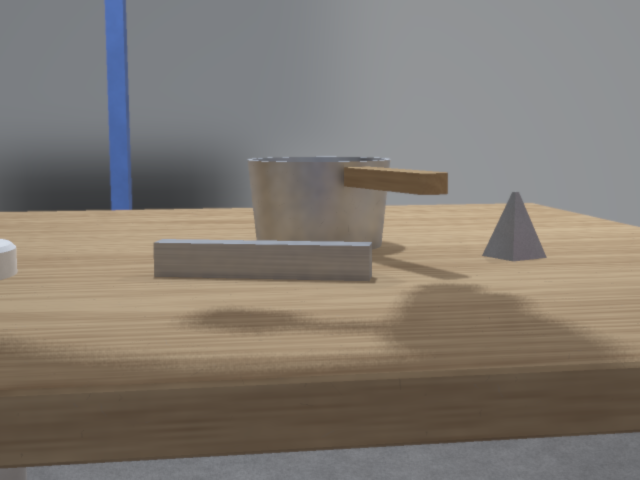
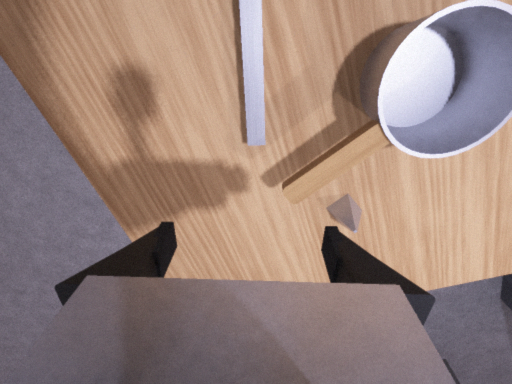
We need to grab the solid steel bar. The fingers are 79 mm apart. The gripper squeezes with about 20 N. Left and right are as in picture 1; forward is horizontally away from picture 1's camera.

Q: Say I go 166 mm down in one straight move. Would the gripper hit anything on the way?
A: Yes
